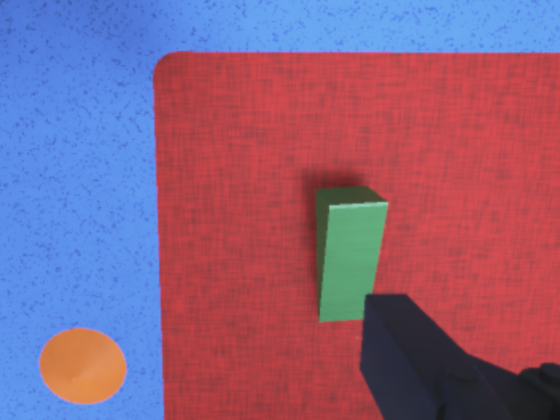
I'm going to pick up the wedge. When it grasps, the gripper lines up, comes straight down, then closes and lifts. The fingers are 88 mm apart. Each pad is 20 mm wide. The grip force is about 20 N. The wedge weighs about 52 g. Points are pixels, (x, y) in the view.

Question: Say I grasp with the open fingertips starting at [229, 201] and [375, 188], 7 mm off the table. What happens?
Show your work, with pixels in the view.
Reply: Way in: clear.
The fingers overlap it by 31 mm from their tips.
Width at the pads: 33 mm
Once gripped, the pads press on it about 5° from head-on.
Weight: about 52 g
Center of mass: [346, 243], 29 mm horizontally from the middle of where it's gripped
The pads can hold that.
Answer: It's held firmly, and lifts cleanly.
